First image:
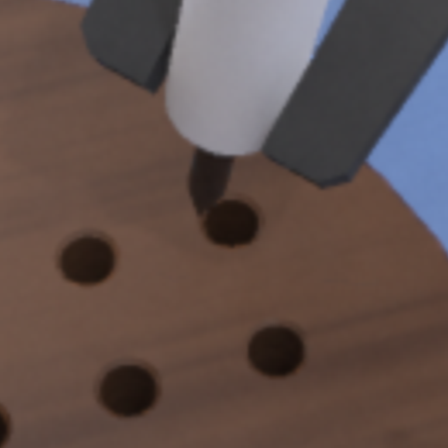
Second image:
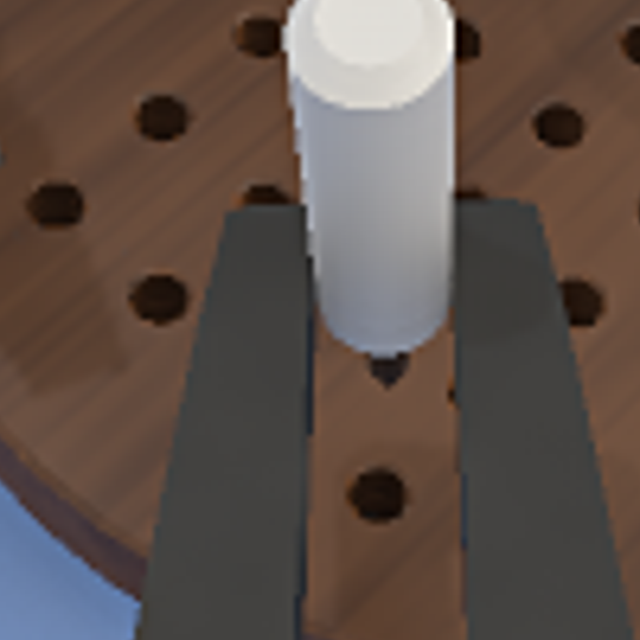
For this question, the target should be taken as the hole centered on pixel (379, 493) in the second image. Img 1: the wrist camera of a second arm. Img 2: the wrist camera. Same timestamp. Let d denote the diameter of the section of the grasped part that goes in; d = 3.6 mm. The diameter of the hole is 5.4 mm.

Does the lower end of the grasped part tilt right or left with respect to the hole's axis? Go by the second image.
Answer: Right

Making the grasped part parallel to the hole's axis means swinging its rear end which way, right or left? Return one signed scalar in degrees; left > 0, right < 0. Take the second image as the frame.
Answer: -6

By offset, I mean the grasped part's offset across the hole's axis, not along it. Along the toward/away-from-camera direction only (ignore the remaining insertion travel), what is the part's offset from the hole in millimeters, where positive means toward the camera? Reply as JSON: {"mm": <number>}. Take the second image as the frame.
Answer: {"mm": -6.0}

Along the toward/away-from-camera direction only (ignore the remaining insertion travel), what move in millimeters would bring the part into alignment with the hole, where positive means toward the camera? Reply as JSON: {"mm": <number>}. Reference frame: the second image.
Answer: {"mm": 6.0}

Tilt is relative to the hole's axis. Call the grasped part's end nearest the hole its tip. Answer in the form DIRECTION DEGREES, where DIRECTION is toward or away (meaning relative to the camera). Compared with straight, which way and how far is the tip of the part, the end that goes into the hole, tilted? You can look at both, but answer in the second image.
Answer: away 4

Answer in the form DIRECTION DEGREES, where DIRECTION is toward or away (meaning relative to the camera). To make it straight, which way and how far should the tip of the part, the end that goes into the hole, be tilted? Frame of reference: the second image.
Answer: toward 4
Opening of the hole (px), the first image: (231, 220)
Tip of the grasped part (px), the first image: (199, 213)
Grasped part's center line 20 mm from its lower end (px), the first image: (229, 99)
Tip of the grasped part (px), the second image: (389, 386)
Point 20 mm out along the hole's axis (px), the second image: (402, 407)
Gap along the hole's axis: 10.5 mm
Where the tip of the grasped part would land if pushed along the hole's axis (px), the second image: (378, 432)
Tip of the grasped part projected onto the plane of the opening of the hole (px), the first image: (199, 268)
